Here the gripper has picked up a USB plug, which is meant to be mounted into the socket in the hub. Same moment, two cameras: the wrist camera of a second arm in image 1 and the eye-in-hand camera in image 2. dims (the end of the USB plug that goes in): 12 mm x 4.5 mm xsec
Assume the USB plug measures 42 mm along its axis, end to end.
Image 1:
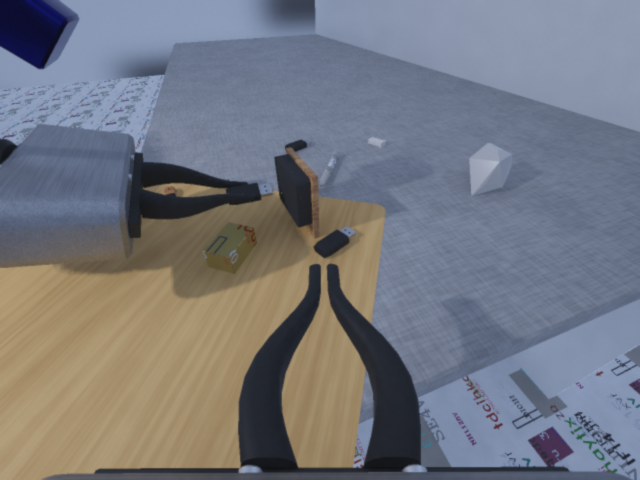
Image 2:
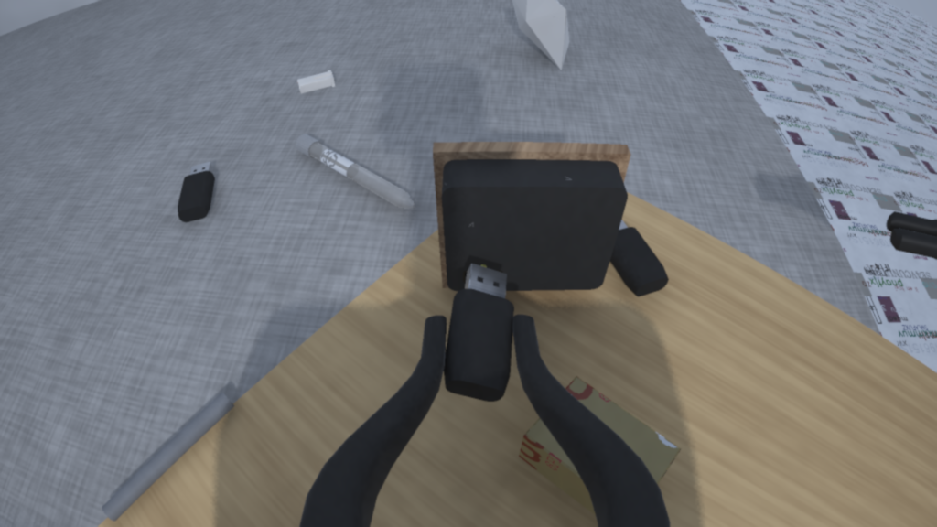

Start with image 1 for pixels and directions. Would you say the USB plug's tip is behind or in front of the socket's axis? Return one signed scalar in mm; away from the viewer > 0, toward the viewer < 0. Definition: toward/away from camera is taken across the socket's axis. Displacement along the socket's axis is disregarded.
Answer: -8.5
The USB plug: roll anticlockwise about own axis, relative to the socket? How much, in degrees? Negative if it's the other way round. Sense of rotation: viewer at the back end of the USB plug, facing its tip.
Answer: -20
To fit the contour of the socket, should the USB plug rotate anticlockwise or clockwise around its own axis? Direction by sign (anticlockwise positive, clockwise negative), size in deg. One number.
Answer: 20
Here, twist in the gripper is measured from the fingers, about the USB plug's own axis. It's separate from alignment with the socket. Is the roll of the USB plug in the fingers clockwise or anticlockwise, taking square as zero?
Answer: Clockwise
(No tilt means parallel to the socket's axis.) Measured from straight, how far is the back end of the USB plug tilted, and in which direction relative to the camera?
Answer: 5°, away from the camera
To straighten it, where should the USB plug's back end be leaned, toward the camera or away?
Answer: It should be leaned toward the camera.
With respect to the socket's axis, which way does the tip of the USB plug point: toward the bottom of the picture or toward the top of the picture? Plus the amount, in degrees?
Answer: Down, 3°
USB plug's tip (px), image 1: x=271, y=188
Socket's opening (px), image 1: x=282, y=198
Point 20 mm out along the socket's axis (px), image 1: x=263, y=203
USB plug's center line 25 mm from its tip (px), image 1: x=245, y=193
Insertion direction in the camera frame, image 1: [0.91, -0.29, 0.30]
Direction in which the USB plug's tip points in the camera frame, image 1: [0.95, -0.23, 0.23]
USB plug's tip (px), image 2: x=487, y=272
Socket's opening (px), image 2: x=483, y=276
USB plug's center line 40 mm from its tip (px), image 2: x=475, y=384
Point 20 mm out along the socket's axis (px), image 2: x=484, y=323
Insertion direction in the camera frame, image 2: [0.00, -0.75, 0.66]
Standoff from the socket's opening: 10.0 mm
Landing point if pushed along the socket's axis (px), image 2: x=486, y=249
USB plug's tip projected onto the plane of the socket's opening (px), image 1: x=281, y=186
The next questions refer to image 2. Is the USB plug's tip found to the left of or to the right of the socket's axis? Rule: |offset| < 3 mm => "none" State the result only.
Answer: none
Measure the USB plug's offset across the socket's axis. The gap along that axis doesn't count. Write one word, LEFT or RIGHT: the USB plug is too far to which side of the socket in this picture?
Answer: RIGHT
